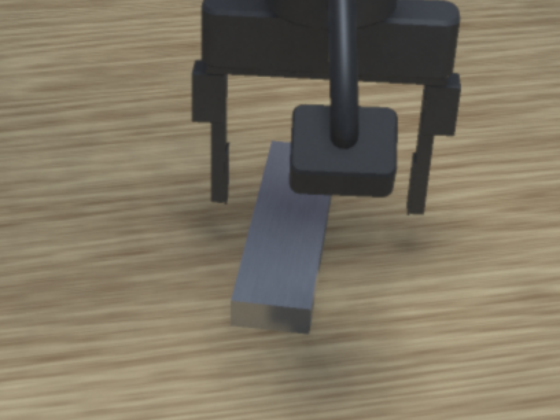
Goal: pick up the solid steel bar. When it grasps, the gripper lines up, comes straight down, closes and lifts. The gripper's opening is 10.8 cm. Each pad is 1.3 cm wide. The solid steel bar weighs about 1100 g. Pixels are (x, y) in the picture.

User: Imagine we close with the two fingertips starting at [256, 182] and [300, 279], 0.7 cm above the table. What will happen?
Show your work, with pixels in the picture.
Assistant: Way in: a finger hits the solid steel bar at [311, 264].
Answer: A finger hits the solid steel bar on the way in.
